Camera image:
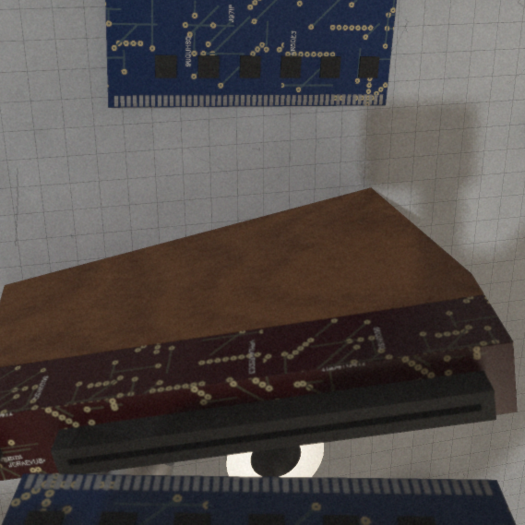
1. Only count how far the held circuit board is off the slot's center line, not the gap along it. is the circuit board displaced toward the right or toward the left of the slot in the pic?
toward the left
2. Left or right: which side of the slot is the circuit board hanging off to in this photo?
left
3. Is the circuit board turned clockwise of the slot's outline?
Yes.
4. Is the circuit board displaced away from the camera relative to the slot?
No
